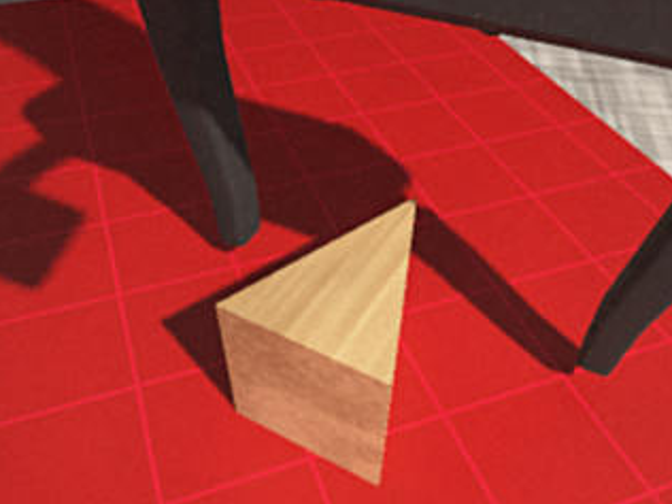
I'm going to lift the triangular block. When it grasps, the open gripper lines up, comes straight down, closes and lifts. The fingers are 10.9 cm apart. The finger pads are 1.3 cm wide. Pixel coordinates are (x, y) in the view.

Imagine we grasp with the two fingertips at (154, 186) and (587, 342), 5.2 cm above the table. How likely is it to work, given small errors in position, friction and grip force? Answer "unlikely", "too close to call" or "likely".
unlikely
